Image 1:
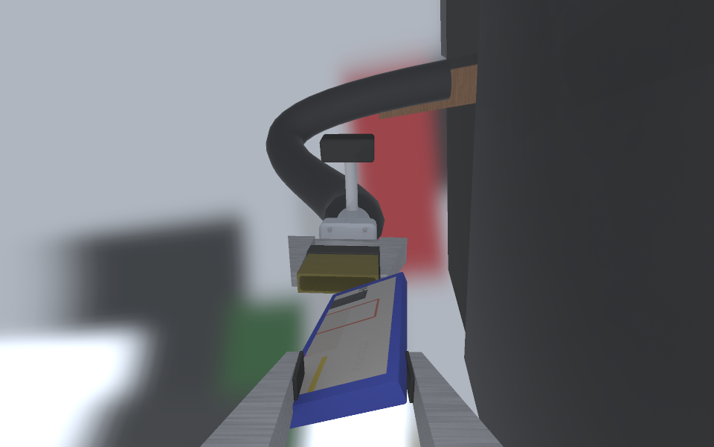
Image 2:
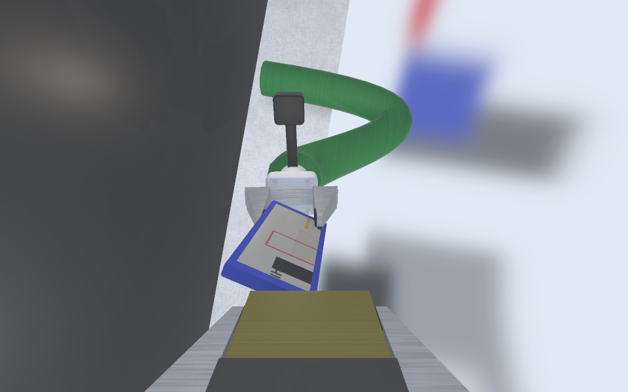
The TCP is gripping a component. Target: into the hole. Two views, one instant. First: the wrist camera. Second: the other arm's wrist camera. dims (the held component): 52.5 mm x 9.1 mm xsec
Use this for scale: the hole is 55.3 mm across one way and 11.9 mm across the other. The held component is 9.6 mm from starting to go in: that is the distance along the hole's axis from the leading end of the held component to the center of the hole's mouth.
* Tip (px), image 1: [368, 289]
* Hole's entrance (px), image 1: [337, 284]
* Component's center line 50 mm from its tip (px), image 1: [356, 332]
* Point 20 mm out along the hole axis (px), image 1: [333, 298]
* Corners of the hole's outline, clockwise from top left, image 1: [298, 275], [376, 277], [376, 292], [299, 290]
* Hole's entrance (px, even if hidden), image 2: [309, 303]
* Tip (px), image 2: [267, 288]
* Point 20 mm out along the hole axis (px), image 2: [310, 279]
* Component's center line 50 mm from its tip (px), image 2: [287, 241]
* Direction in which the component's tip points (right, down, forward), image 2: [-0.11, 0.33, -0.94]
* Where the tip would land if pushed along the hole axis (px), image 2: [264, 300]
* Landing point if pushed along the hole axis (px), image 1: [369, 282]

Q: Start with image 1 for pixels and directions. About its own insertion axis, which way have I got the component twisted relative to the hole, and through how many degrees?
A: Counterclockwise, through 23 degrees.

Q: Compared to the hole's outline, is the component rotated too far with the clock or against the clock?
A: against

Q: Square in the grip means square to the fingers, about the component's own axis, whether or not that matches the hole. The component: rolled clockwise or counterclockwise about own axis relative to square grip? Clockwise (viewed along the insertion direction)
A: Counterclockwise

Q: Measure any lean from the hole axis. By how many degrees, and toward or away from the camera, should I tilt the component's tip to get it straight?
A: 2 degrees, toward the camera.

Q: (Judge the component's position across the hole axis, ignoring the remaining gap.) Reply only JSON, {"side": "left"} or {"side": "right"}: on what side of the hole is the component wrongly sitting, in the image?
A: {"side": "right"}

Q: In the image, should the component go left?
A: Yes

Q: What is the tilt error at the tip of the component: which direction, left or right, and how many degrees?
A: Right, 7°

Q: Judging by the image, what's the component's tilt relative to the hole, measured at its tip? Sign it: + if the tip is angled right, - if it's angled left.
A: 7°

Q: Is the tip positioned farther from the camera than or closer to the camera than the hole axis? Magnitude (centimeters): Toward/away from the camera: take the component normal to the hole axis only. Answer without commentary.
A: Closer, 0.49 cm

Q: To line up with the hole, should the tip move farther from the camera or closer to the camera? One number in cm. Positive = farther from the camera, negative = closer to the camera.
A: 0.49
